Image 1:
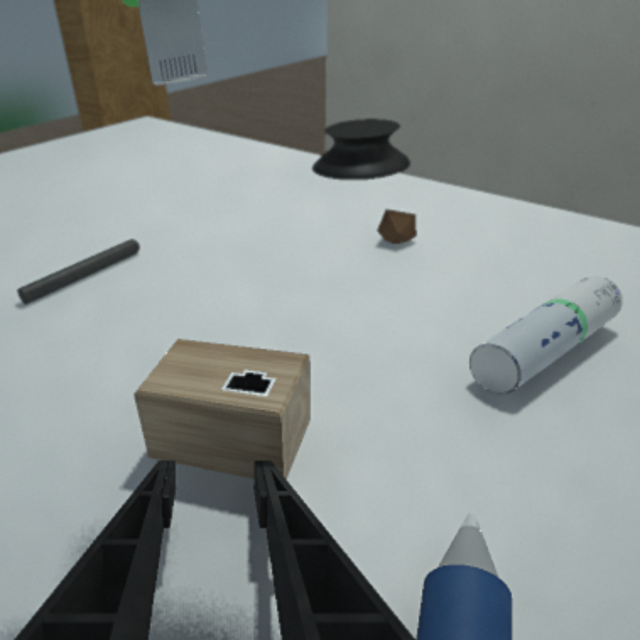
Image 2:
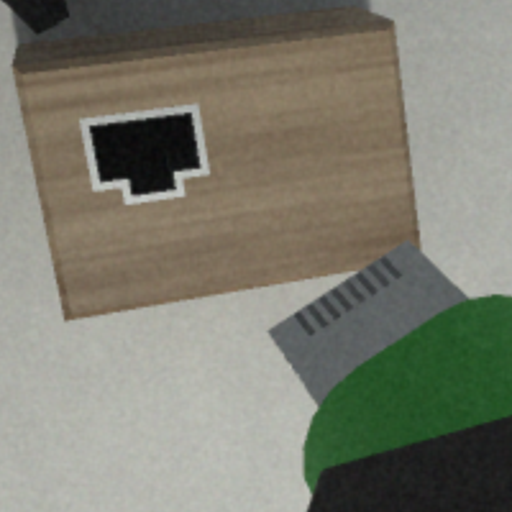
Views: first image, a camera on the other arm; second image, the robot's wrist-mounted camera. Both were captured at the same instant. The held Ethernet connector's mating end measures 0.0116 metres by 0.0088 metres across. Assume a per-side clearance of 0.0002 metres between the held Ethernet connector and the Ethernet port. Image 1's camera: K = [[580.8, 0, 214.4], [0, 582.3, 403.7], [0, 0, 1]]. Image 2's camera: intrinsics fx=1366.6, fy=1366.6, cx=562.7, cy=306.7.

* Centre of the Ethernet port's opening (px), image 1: (248, 384)
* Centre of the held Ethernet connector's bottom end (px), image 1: (181, 79)
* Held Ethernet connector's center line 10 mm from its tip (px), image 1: (172, 25)
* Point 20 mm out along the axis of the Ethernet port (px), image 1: (243, 323)
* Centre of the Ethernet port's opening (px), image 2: (145, 147)
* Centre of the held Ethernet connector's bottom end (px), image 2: (358, 317)
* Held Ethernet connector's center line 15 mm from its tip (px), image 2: (440, 415)
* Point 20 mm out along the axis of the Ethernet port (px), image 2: (157, 178)
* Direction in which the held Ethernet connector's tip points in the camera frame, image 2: [-0.46, -0.40, 0.79]
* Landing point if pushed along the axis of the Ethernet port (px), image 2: (229, 140)
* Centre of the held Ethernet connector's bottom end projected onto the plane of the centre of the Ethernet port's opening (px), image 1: (217, 378)
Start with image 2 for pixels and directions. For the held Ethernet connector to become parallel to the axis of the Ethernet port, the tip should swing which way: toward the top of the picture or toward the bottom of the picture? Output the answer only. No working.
Down
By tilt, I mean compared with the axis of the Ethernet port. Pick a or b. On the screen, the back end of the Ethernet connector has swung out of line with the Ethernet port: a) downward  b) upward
a
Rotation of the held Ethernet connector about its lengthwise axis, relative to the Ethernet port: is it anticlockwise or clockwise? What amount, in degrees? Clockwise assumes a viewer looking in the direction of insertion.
Anticlockwise, 23°
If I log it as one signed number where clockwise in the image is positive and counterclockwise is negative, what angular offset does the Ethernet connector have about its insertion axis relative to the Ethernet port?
-23°
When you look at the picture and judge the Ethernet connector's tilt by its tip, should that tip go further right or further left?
The tip should go further right.
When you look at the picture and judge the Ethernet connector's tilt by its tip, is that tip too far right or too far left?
The tip is too far left.
